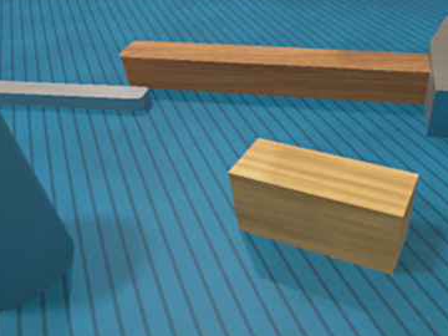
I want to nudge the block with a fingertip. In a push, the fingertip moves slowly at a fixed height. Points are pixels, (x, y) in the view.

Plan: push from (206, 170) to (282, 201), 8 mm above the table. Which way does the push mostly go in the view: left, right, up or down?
right

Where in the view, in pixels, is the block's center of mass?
(322, 203)

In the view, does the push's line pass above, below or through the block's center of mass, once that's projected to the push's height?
Through it

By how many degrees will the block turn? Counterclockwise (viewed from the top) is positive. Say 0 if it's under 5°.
0
